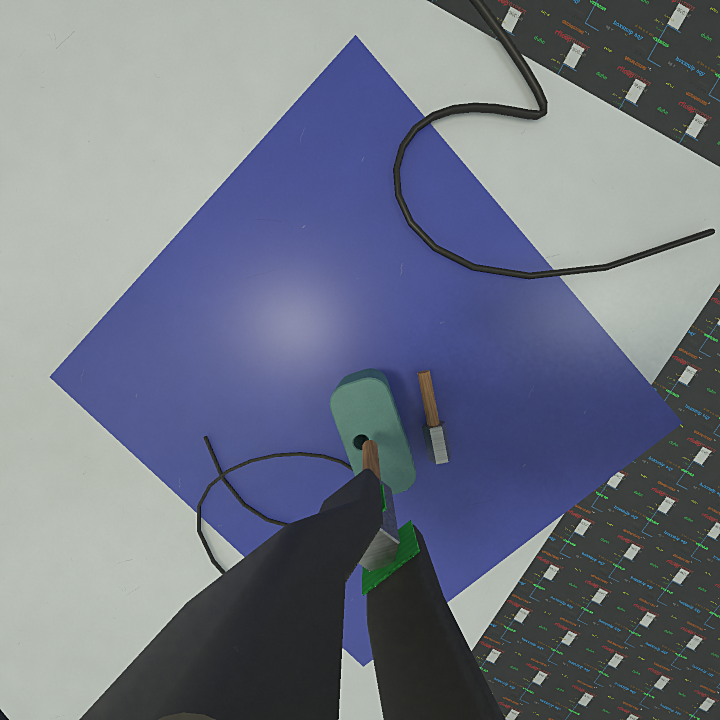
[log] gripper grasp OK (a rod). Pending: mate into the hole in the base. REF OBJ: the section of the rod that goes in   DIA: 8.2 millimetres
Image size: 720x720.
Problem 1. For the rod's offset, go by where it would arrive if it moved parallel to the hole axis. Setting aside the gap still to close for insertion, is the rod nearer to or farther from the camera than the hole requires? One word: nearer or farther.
nearer
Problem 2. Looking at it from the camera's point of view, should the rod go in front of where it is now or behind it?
behind
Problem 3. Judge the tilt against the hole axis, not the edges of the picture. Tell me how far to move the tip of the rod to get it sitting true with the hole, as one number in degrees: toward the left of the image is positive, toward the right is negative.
-3°
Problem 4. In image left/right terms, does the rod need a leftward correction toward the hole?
Yes
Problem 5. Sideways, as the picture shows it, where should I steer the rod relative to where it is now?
Further left
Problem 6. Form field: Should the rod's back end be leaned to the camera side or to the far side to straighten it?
The back end should be leaned 3° to the camera side.
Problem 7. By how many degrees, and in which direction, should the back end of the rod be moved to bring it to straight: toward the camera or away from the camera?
3°, toward the camera
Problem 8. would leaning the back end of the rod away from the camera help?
no
